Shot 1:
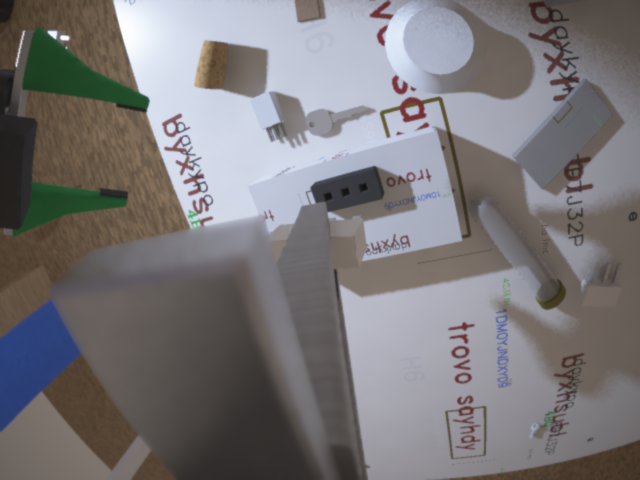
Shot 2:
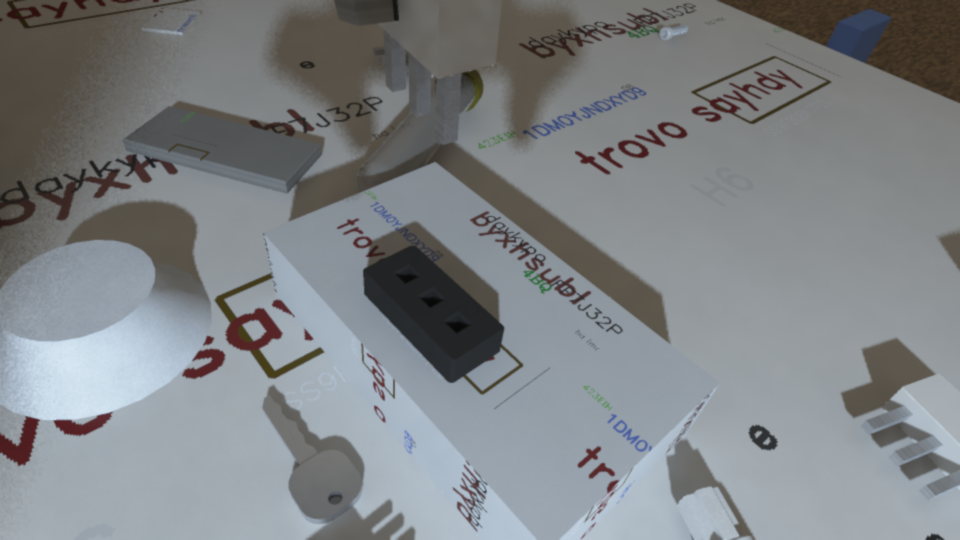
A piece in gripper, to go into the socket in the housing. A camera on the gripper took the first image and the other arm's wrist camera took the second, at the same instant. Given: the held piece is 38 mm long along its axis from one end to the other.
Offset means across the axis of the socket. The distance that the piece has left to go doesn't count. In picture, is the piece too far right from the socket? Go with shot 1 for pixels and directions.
Yes
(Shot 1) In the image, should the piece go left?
Yes
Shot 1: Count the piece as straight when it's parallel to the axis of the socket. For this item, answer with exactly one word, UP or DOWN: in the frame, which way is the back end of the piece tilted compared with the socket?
UP
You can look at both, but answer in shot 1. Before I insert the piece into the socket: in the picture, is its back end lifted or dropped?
Lifted
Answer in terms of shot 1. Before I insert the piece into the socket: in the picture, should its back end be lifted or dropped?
Dropped
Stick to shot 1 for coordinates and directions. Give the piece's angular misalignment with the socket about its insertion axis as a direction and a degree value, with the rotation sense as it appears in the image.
clockwise 9 deg
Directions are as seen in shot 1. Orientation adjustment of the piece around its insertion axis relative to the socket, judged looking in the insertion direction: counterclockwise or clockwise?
counterclockwise
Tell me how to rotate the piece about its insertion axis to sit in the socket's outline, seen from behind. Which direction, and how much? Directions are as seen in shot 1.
Counterclockwise, 9 degrees
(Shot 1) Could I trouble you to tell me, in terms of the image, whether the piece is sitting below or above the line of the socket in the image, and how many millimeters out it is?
Above, 4 mm
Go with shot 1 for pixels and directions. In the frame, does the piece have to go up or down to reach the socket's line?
It has to go down in the frame.
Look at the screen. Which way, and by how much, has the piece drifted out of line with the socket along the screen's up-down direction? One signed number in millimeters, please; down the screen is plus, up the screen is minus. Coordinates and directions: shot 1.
-4 mm
